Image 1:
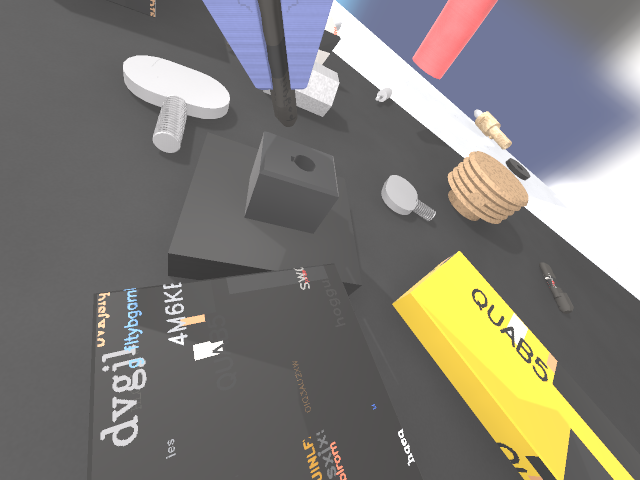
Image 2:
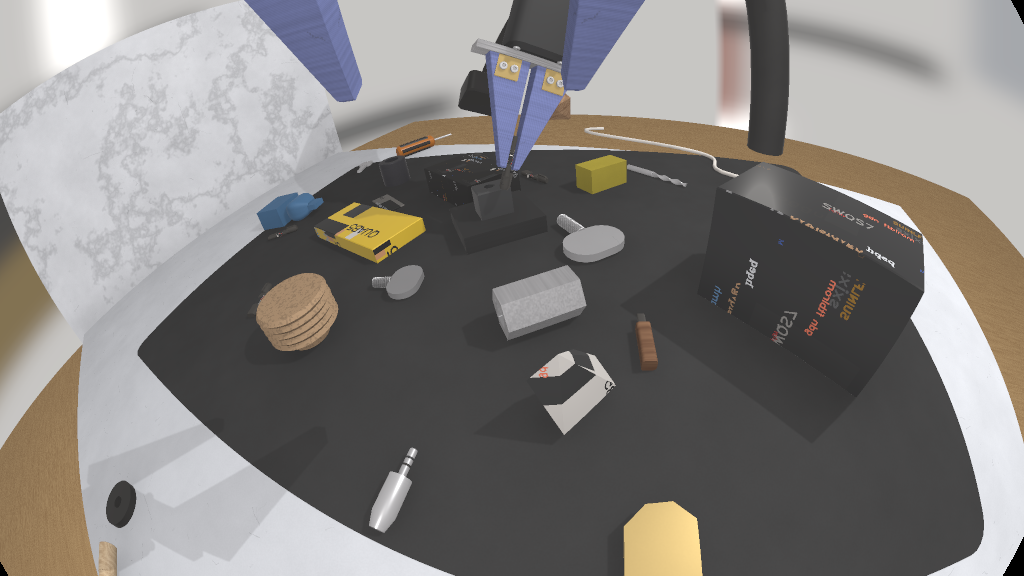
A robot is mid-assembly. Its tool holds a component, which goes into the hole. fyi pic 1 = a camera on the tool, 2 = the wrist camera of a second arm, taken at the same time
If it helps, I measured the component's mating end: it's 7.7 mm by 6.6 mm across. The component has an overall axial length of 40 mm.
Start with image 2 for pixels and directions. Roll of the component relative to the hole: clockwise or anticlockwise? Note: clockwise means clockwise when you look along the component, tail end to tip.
Clockwise
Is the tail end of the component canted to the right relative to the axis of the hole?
Yes
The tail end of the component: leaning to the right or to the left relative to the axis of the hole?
Right
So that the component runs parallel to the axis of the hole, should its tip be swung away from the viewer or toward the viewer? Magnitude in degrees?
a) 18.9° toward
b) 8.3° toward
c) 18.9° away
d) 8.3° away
c
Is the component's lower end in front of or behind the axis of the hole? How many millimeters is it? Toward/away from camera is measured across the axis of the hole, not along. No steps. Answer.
In front, 15.3 mm
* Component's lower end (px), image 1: (288, 122)
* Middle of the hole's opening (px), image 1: (305, 163)
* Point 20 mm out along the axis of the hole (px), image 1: (333, 106)
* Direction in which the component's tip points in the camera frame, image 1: [0.00, 0.39, 0.92]
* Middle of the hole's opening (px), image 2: (488, 186)
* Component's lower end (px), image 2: (503, 189)
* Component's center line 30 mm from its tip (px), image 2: (512, 149)
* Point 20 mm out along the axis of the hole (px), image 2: (484, 161)
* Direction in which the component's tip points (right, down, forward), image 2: [-0.21, 0.93, 0.29]
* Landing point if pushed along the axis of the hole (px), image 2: (503, 191)
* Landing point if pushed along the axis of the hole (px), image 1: (287, 126)
